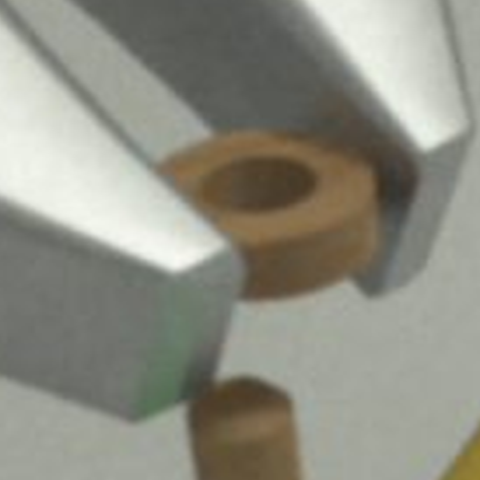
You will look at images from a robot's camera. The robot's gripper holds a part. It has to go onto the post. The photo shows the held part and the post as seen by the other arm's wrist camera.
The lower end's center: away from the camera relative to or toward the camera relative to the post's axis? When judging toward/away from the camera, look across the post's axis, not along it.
away
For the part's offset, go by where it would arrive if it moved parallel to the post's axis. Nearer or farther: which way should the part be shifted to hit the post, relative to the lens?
Nearer
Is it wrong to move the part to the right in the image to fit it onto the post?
Yes
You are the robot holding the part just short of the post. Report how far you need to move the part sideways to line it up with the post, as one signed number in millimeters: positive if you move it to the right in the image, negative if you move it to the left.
-3.2 mm
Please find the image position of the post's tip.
[237, 395]
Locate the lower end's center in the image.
[267, 244]
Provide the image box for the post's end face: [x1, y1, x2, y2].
[199, 375, 274, 417]
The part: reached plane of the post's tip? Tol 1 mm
no
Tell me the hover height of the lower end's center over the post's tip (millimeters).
7.9 mm
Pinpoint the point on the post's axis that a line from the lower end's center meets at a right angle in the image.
[222, 293]
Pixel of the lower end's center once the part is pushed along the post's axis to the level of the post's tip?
[280, 345]
